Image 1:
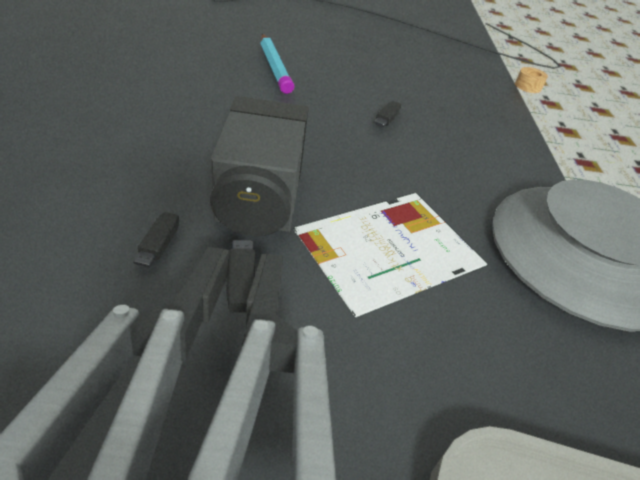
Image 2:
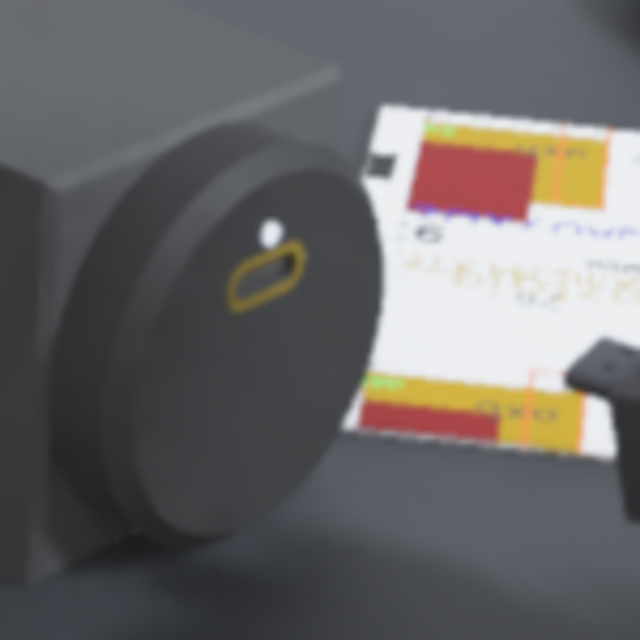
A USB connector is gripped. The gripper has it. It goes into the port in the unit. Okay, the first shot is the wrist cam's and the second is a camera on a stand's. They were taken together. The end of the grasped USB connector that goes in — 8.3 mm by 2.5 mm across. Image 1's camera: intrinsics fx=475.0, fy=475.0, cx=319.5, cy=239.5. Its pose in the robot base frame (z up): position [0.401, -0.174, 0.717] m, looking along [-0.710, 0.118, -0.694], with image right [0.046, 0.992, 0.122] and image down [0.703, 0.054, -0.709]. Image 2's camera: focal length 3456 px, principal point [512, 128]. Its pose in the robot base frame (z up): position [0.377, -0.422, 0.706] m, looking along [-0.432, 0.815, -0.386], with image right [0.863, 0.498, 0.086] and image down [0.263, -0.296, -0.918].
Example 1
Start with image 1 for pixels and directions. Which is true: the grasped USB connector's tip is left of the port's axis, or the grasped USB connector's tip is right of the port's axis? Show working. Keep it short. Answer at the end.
Leading end at [242, 242], port at [248, 196]
Gap along the axis ≈ 32.8 mm
Pushed straight in, it lands at [255, 193]
Its miss has a component of 5.6 px right
Scale that way ≈ 2.16 px/mm
Offset = 5.6 / 2.16 = 2.6 mm
Final answer: Right

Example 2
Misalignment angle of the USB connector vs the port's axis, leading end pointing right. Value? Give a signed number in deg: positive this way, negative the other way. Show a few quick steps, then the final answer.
Leading end at [242, 242]
30 mm back along its center line: [240, 299]
If it were straight, that would be at [227, 297]
The difference has a component of 13.0 px right
At about 2.7 px/mm, that's 13.0 / 2.7 = 4.8 mm
Its rear end leans asin(4.8 / 30) = 9° that way, so its leading end points left
Final answer: -9

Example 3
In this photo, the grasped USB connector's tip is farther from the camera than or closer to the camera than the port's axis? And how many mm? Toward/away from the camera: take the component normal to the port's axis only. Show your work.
Image 1: leading end at [242, 242], port at [248, 196]
Image 2: leading end at [582, 361], port at [265, 276]
Let g be the gap along the axis, d the offset away from image 1's camera, and s the offset to the right in image 1
s ≈ 2.6 mm
In image 1 it looks 19.0 mm out along the axis: 0.65 g + 0.76 d - 0.01 s = 19.0
In image 2 it looks -3.7 mm across the axis (down is positive): 0.93 d - 0.36 s = -3.7
Solving: g = 32.7 mm, d = -3.0 mm
Final answer: Closer, 3.0 mm
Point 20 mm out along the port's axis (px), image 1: [240, 224]
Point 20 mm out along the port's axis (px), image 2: [440, 349]
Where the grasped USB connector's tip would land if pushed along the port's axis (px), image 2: [289, 241]
